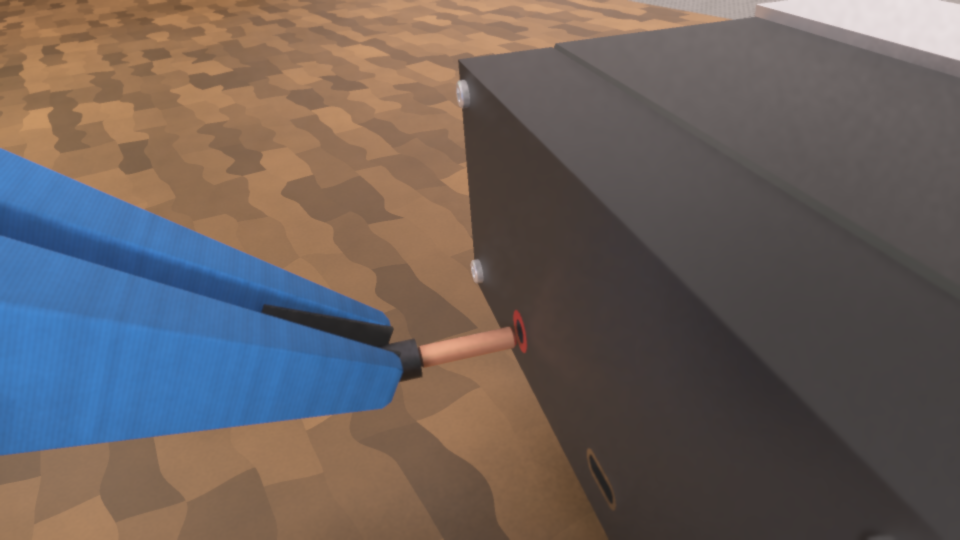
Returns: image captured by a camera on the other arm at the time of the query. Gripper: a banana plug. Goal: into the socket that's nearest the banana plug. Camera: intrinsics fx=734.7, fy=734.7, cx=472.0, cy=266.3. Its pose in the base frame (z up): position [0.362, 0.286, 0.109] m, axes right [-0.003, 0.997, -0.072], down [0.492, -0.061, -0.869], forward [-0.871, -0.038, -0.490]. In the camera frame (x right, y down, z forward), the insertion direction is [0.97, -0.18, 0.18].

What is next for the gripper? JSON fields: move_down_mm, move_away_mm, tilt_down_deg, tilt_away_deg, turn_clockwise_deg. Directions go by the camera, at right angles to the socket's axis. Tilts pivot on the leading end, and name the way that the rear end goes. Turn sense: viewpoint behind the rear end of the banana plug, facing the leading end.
{"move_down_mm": -0.7, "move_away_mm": 0.7, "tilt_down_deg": -1, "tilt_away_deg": -1, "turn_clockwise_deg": 0}
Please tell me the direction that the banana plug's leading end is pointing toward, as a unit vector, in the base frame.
[-0.24, 0.97, 0.02]
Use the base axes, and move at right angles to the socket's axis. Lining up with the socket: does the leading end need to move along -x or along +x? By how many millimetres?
1.0 mm -x
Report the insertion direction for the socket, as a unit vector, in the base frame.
[-0.24, 0.97, 0.00]
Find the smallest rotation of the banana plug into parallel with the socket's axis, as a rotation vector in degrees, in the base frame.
[-1, 0, 0]
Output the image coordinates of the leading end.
[514, 336]
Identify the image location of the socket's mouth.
[520, 331]
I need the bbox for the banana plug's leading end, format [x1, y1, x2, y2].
[512, 329, 516, 344]
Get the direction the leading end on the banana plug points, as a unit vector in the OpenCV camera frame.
[0.97, -0.19, 0.16]
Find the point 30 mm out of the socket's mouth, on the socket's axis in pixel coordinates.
[358, 364]
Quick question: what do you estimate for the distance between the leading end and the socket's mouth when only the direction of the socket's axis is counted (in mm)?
1.4
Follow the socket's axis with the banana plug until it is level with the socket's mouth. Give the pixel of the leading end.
[521, 335]
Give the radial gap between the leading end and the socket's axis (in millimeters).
1.0
